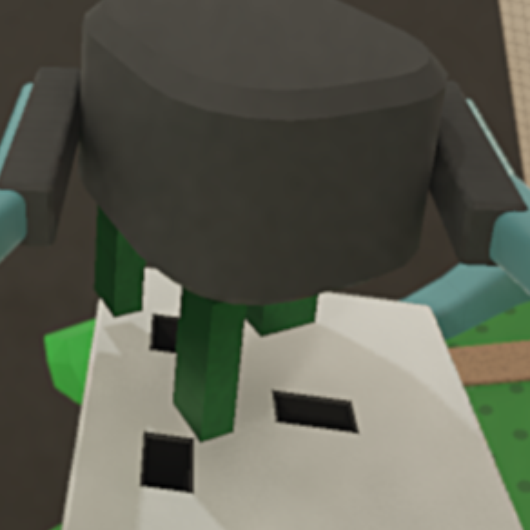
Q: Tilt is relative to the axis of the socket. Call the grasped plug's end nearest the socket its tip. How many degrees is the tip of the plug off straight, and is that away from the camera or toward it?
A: 1.9°, away from the camera
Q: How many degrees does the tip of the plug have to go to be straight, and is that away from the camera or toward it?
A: 1.9°, toward the camera
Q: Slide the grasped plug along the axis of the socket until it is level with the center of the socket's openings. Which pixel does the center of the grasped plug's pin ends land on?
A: (221, 372)
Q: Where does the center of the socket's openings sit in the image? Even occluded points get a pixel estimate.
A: (250, 402)
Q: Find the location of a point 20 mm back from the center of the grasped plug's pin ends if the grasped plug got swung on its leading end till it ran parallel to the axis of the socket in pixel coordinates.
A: (252, 189)
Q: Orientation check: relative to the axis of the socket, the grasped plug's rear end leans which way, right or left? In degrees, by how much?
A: 3.4 degrees left
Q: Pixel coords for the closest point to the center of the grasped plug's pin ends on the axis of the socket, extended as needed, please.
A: (257, 367)
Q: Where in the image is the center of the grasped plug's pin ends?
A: (226, 338)
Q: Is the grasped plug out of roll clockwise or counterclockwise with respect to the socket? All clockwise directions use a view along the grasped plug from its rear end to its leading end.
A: Counterclockwise
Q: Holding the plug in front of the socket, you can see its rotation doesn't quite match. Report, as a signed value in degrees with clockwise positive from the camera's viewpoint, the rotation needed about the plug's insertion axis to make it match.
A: +28.5 degrees
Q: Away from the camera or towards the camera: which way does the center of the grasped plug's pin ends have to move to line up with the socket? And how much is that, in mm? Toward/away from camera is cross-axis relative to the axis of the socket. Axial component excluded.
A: 4.1 mm towards
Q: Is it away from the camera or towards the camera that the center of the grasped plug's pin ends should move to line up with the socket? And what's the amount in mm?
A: 4.1 mm towards
